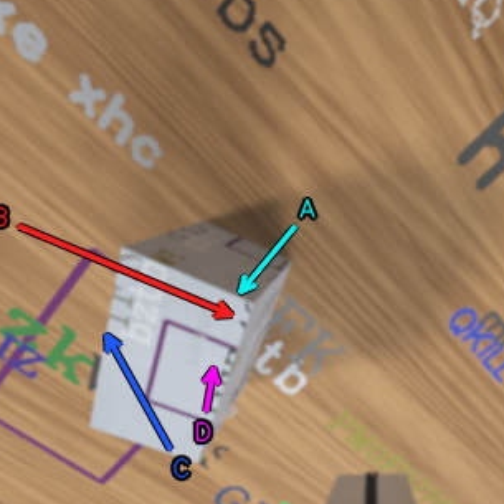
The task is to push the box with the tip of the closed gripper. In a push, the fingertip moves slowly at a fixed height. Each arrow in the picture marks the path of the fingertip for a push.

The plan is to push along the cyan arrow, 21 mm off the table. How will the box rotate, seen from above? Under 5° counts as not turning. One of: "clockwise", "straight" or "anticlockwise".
straight
